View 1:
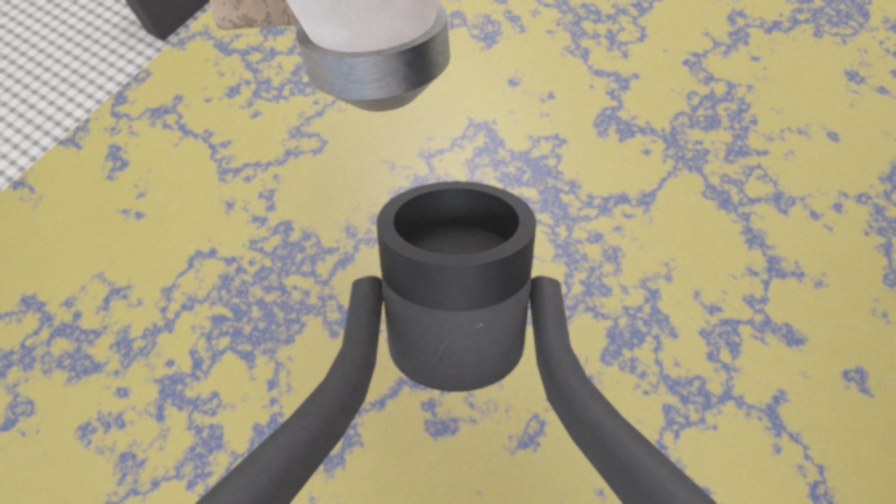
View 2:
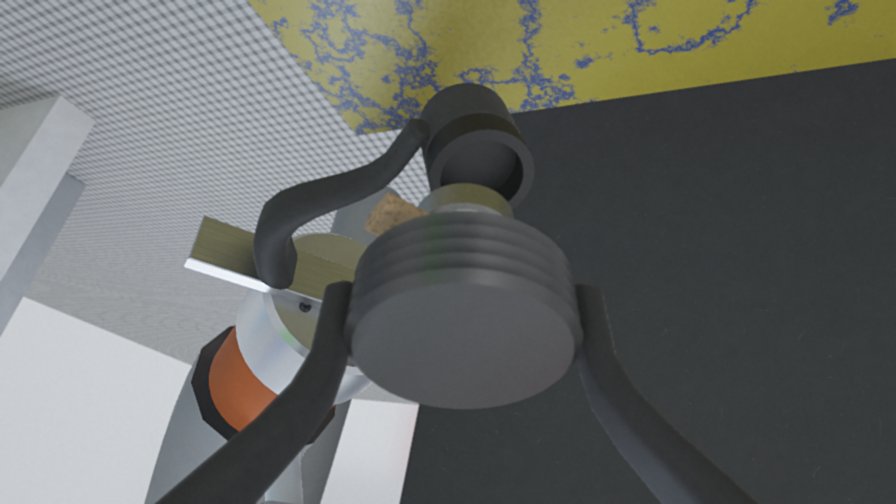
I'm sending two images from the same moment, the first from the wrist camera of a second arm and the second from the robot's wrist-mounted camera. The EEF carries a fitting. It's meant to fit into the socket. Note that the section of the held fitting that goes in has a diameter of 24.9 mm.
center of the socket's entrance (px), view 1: (456, 218)
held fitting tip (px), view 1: (385, 92)
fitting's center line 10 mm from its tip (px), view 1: (375, 39)
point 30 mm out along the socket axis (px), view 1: (456, 71)
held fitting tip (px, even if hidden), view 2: (464, 206)
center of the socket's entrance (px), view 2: (482, 178)
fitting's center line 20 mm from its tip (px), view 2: (463, 263)
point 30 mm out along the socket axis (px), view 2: (503, 238)
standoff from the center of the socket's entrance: 25.8 mm
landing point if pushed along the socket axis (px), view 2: (449, 156)
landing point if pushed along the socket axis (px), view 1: (394, 214)
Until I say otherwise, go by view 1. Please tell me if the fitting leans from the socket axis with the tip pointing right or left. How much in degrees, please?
5° right
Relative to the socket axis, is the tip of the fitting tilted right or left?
right
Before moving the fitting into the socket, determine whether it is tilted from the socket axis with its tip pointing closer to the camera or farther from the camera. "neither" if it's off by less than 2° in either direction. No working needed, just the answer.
farther
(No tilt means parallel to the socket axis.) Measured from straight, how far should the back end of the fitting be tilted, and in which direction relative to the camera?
11°, away from the camera
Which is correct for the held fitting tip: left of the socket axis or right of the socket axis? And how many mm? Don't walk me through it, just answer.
12.8 mm left
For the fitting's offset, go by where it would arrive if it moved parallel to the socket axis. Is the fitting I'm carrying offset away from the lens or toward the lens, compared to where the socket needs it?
It's offset away from the lens.
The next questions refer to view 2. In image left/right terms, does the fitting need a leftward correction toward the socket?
No
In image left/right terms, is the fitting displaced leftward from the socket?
Yes
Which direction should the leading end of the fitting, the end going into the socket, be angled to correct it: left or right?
left
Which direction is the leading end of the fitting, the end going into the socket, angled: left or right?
right
